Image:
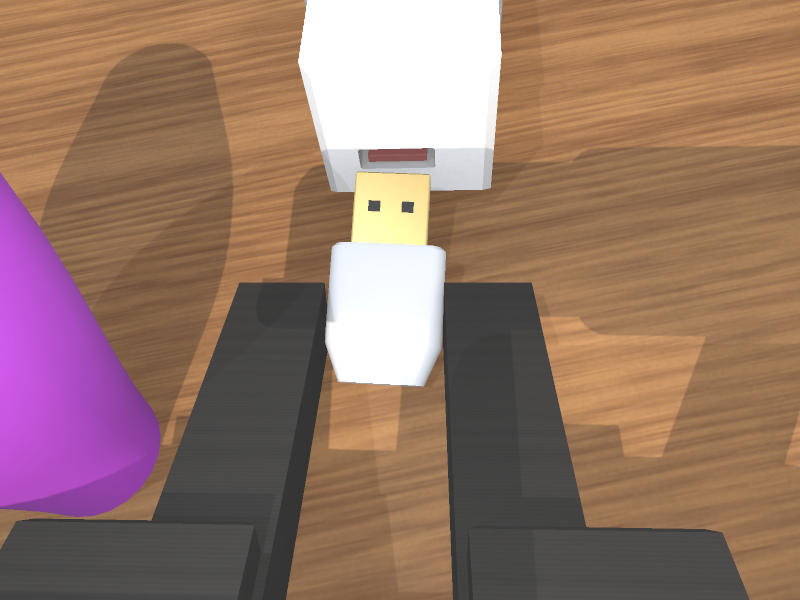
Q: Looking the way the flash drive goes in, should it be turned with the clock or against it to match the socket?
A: Against it
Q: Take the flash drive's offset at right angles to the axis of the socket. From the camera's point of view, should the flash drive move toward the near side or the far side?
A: Toward the near side.
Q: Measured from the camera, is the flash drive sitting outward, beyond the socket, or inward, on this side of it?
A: Outward
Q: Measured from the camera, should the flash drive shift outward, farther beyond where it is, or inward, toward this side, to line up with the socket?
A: Inward
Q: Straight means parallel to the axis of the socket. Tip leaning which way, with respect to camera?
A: Toward the camera.
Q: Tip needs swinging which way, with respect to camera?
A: Away from the camera.
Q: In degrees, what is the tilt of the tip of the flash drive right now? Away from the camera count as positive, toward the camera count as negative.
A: -18.9°
